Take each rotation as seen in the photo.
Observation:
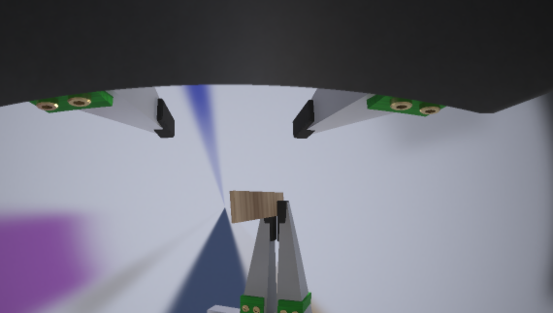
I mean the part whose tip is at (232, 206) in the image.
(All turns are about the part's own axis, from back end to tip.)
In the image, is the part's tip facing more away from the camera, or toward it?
Toward
